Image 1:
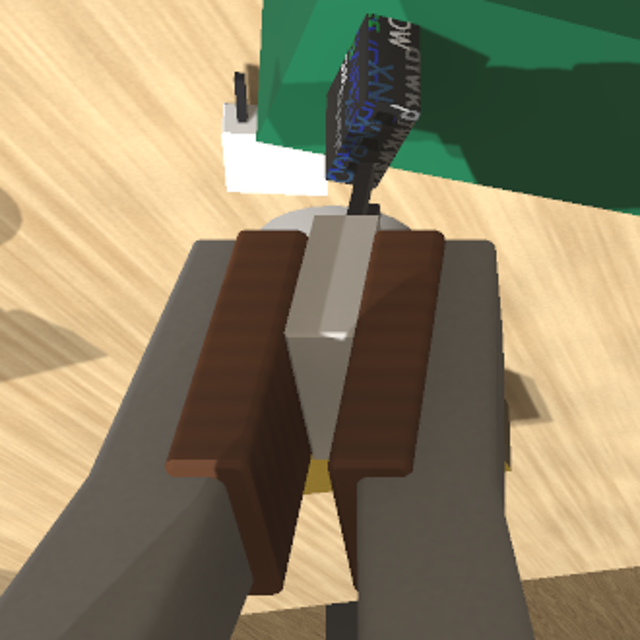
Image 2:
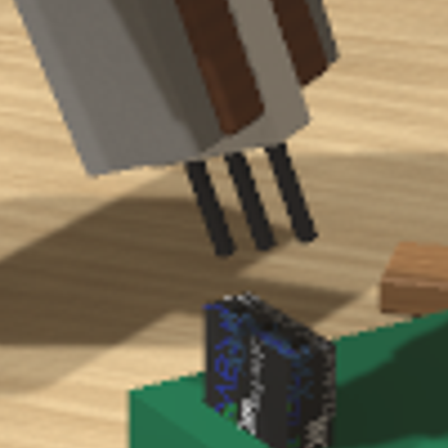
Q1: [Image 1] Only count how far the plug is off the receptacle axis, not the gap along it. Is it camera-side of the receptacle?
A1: Yes.
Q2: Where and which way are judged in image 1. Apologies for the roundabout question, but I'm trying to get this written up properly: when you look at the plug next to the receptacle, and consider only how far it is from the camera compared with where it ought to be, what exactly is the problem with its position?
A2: It's too close to the camera
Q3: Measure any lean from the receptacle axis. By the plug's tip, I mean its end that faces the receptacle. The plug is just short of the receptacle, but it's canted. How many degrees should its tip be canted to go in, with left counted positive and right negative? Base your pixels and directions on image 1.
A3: +7.1°
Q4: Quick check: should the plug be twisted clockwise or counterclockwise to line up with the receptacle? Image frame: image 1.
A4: clockwise
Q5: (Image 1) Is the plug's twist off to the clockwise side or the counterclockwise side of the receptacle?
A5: counterclockwise
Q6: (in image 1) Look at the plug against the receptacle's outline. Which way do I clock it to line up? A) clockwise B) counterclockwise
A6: A
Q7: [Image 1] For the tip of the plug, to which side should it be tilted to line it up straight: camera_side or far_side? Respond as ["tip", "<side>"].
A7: ["tip", "camera_side"]
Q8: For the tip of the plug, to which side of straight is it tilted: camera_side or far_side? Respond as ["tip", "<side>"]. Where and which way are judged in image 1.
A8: ["tip", "far_side"]
